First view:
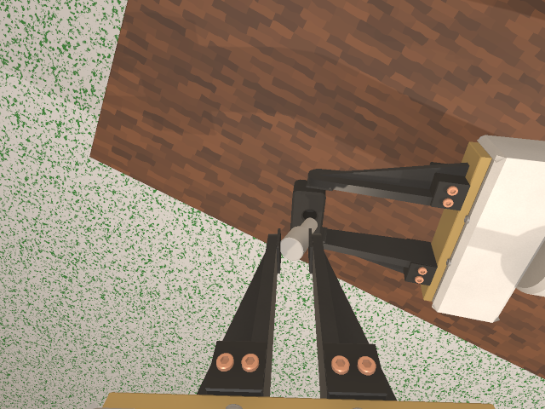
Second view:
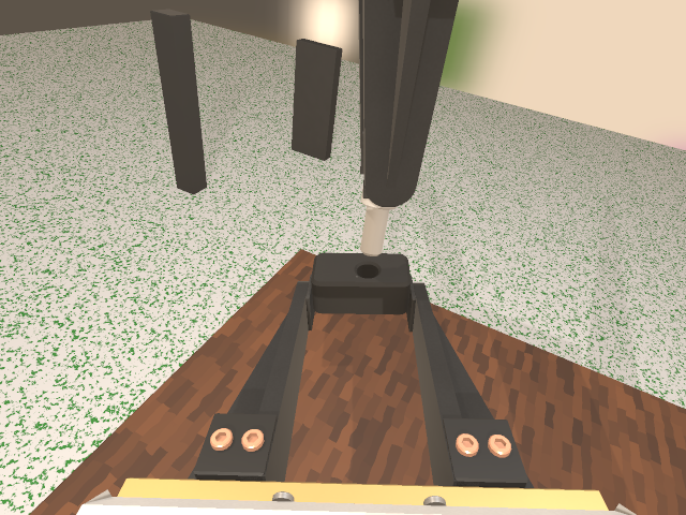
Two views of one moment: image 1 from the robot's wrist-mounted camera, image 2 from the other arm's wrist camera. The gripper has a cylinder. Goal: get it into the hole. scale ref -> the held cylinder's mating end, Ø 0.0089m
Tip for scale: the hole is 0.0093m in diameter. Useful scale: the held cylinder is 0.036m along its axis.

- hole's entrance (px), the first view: (309, 216)
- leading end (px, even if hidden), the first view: (311, 223)
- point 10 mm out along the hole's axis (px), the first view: (309, 224)
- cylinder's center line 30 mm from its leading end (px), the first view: (294, 244)
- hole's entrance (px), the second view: (367, 269)
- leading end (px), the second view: (370, 253)
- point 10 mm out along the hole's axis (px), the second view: (368, 250)
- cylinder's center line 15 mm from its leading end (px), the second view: (376, 217)
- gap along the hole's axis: 9.4 mm
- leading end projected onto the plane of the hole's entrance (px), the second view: (369, 271)
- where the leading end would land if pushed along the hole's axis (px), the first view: (311, 215)
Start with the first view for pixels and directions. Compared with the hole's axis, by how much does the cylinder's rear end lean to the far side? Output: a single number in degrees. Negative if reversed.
-10
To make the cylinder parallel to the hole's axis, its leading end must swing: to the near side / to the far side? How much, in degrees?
near side, 10°
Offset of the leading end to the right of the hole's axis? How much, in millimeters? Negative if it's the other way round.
1.3
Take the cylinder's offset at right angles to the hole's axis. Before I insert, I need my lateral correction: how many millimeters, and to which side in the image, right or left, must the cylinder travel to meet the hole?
1.3 mm, left
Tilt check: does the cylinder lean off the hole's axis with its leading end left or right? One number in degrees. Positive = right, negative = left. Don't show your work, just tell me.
17
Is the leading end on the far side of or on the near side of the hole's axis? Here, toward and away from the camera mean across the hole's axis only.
near side
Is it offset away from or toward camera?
Toward
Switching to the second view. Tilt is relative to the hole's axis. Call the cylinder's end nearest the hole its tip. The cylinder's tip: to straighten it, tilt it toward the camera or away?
Away, by 18°.
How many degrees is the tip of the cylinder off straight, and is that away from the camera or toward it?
18°, toward the camera
